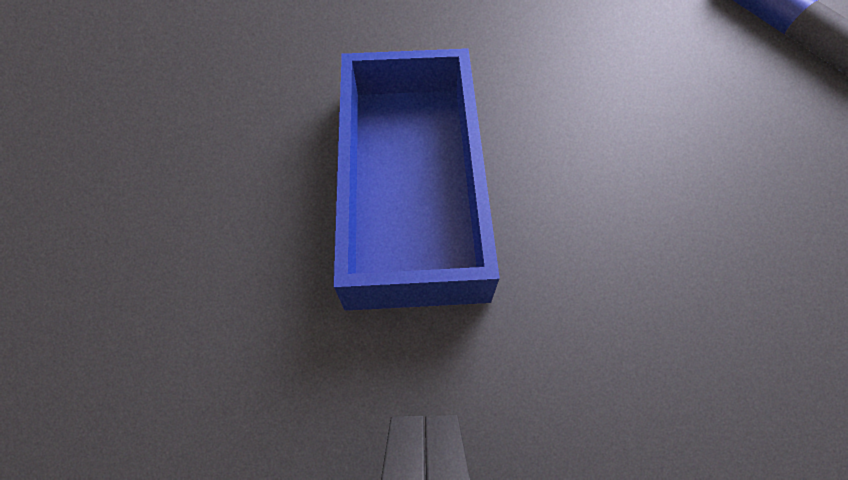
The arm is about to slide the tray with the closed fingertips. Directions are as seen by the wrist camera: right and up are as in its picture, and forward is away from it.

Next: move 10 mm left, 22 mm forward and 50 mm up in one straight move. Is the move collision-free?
No.

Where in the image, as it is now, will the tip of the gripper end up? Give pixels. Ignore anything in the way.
(393, 254)

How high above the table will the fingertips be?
16 mm

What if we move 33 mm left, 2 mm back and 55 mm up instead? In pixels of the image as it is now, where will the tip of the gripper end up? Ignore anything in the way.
(300, 237)

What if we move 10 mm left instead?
(387, 442)

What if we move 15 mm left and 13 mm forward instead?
(374, 423)

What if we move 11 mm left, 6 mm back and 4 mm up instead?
(380, 435)
